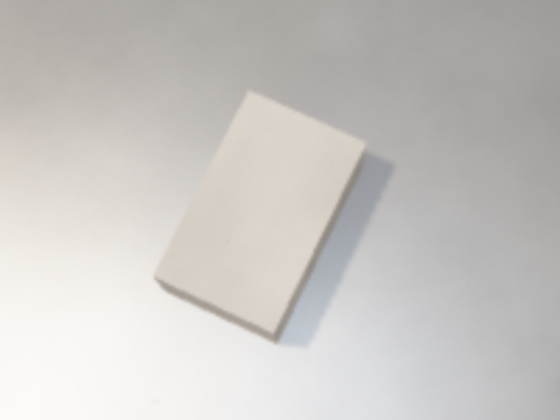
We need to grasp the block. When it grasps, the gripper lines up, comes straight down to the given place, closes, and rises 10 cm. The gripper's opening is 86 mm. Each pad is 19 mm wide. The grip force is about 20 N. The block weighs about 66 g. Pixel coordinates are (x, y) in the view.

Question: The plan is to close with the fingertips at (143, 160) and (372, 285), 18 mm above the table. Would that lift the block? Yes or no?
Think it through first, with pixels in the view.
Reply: Way in: clear.
The fingers overlap it by 7 mm from their tips.
Width at the pads: 42 mm
Once gripped, the pads press on it head-on.
Weight: about 66 g
Center of mass: (263, 218), 3 mm horizontally from the middle of where it's gripped
The pads can hold that.
Answer: Yes
